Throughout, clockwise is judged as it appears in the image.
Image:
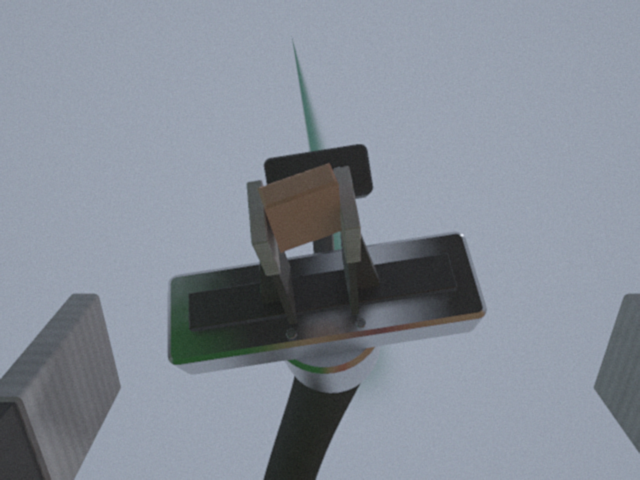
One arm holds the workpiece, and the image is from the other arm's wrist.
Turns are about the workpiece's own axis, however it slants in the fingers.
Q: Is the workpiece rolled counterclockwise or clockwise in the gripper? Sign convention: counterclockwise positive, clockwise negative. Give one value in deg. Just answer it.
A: 12
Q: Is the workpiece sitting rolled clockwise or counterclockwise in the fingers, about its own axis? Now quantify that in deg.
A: counterclockwise, 12°
